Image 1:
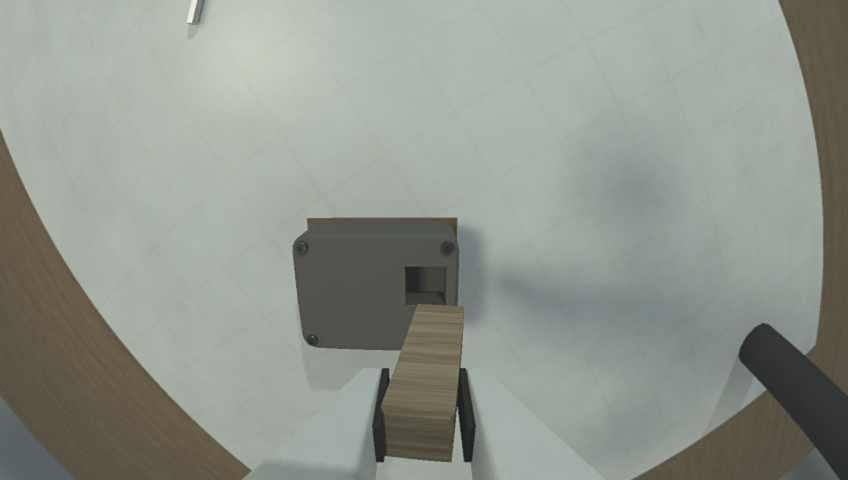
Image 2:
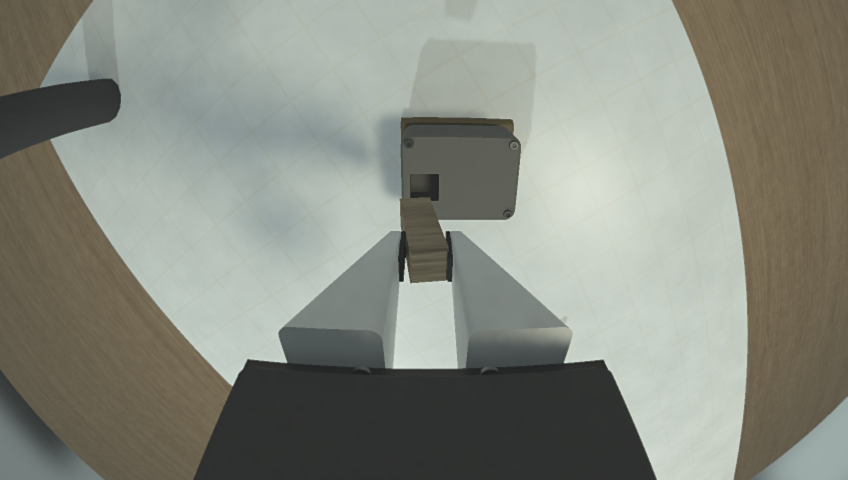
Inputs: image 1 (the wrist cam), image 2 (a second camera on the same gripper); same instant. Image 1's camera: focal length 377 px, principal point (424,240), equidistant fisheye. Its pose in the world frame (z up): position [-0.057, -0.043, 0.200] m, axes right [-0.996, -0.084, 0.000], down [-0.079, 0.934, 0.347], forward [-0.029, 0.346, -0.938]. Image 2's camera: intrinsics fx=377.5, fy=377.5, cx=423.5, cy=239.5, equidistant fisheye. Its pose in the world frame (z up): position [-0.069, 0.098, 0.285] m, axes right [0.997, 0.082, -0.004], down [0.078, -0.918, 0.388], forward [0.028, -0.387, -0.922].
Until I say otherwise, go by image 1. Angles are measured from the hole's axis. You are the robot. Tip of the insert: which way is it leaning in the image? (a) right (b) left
a
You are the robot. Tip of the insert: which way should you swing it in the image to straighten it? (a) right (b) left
b
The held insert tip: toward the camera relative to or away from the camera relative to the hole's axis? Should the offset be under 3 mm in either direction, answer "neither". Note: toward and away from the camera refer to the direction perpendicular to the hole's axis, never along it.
neither
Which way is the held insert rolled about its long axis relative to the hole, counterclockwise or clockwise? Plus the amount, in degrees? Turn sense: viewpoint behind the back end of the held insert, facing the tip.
0°
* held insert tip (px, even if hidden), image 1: (440,324)
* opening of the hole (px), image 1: (425,286)
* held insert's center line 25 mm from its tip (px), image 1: (433,362)
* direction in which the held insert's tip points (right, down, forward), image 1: [0.13, -0.25, 0.96]
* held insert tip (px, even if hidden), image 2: (414,210)
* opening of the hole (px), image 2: (424,187)
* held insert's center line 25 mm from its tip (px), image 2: (419,231)
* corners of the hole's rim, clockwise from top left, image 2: (409,174), (439,174), (438,201), (410,201)
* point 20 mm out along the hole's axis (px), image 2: (424,199)
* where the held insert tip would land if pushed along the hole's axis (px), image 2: (416,187)
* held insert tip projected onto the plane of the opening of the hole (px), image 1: (437,286)
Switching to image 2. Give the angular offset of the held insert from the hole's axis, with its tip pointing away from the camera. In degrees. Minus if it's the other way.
+1
